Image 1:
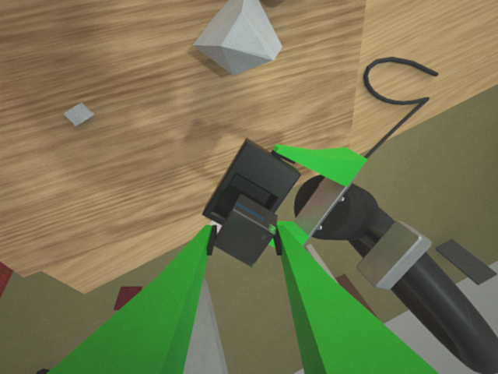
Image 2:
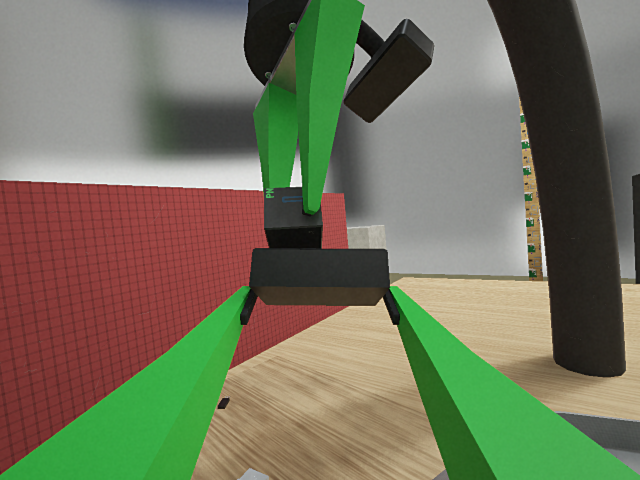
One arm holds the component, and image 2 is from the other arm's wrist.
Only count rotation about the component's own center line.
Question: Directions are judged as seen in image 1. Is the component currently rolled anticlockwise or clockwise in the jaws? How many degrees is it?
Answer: clockwise, 29°
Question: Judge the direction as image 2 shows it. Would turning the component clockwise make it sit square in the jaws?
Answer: yes
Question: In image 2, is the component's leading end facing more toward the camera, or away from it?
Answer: toward
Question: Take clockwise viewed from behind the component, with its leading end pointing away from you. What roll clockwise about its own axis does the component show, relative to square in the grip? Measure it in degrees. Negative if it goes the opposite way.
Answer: 29
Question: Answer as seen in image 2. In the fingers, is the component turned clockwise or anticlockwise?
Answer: anticlockwise
